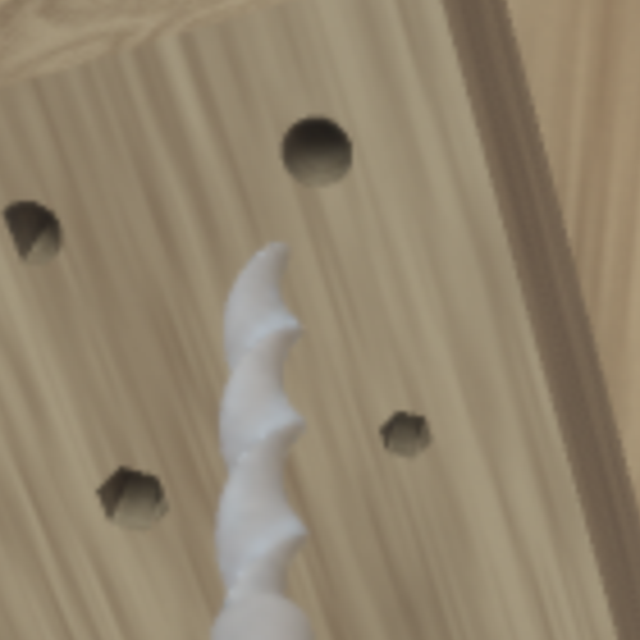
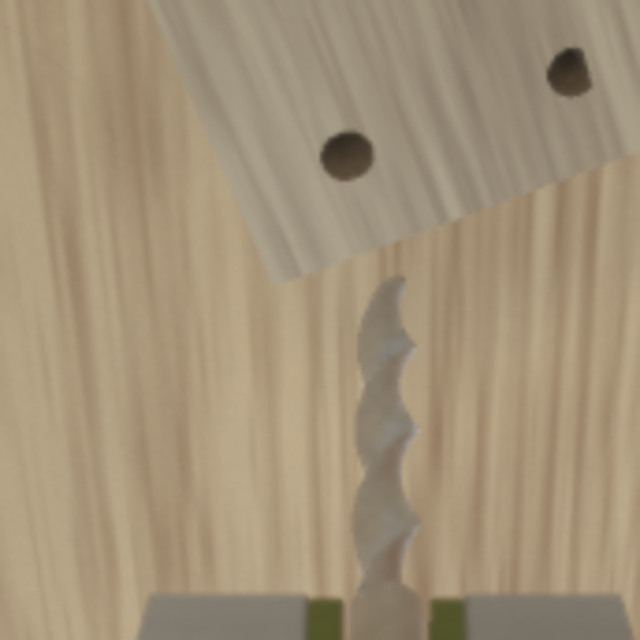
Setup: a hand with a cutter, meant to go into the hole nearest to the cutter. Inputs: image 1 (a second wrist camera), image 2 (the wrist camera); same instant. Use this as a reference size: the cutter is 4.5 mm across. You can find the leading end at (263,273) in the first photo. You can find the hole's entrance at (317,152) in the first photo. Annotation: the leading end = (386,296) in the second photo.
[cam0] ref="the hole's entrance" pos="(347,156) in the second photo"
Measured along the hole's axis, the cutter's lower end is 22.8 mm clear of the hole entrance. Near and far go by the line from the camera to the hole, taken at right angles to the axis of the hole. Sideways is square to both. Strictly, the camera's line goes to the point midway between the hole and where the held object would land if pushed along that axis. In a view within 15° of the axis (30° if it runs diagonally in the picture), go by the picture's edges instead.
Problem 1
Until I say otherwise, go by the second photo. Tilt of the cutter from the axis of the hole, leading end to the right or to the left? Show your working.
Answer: Leading end at (386,296)
30 mm back along its center line: (386,519)
If it were straight, that would be at (455,528)
The difference has a component of 63.8 px to the left
At about 15.21 px/mm, that's 63.8 / 15.21 = 4.2 mm
Its tail end leans asin(4.2 / 30) = 8° that way, so its leading end points to the right
Final answer: Right
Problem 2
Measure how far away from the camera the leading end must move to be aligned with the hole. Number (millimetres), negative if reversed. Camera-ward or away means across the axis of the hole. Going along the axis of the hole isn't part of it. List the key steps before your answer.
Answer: The second photo: leading end at (386,296), hole at (347,156)
The first photo: leading end at (263,273), hole at (317,152)
Let g be the gap along the axis, d the offset away from the second photo's camera, and s the offset to the right in the second photo
s ≈ -0.2 mm
In the second photo it looks 11.2 mm out along the axis: 0.46 g + 0.89 d = 11.2
In the first photo it looks 7.3 mm out along the axis: 0.35 g - 0.77 d + 0.54 s = 7.3
Solving: g = 22.9 mm, d = 0.8 mm
Final answer: -0.8
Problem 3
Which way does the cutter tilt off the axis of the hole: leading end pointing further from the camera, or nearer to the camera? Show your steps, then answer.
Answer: If it were straight, the cutter would be seen about 32° from end-on
It's seen about 29° from end-on
Its tail end leans 32 - 29 = 3° nearer to the camera, so its leading end points further from the camera
Final answer: Further
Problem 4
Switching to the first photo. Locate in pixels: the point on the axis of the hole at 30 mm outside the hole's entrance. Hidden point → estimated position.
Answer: (243,333)
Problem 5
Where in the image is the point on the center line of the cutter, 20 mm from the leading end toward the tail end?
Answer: (263,434)
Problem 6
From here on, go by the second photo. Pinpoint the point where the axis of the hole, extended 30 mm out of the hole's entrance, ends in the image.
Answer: (401,337)
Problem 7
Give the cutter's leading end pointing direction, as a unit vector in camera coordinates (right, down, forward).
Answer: [-0.03, -0.60, 0.80]
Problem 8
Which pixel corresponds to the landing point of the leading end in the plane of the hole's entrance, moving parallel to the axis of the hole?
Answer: (347,163)
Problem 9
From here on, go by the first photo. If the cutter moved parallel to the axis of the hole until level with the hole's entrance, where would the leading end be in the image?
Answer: (317,142)
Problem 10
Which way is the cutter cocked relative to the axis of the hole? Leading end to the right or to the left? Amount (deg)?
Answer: 9 degrees left
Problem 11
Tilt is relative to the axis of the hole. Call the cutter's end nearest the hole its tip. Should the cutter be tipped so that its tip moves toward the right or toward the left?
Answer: Its tip should move toward the right.
